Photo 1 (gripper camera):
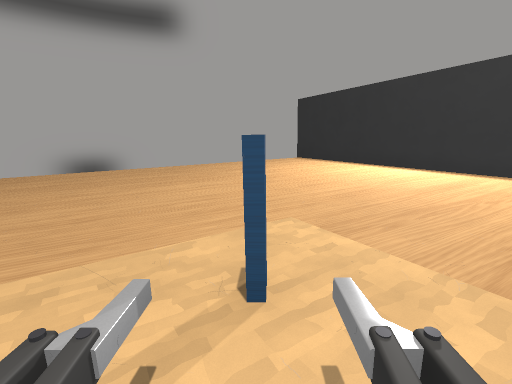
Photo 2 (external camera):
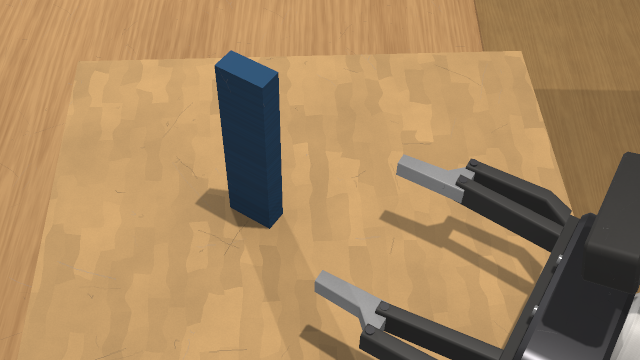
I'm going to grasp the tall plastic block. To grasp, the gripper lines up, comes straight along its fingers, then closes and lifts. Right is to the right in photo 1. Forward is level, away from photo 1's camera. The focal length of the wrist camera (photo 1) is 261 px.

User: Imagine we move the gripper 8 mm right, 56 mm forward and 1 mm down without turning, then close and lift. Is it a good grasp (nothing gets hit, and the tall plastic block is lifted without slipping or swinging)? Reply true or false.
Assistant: false

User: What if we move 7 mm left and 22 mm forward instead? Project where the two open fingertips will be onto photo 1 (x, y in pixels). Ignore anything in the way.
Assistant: [153, 266] and [307, 264]

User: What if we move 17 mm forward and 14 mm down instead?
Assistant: [166, 294] and [322, 293]
